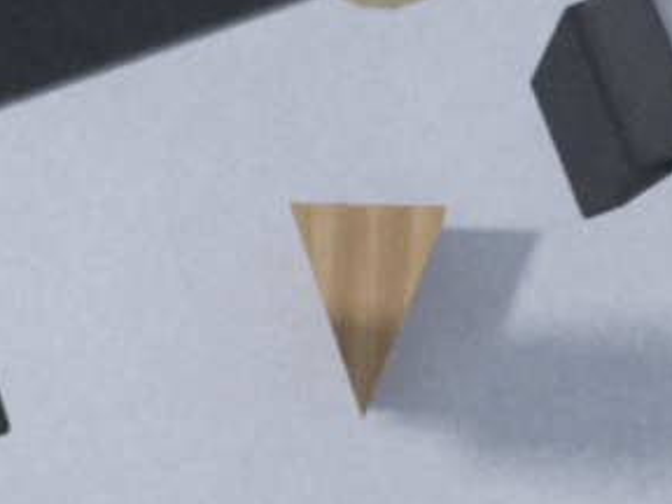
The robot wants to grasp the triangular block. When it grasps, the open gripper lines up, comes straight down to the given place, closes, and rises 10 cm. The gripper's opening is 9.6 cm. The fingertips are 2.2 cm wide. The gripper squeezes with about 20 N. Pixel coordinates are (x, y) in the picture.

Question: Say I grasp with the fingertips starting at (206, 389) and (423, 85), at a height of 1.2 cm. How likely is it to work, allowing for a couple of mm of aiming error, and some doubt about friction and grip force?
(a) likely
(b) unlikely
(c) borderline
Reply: c
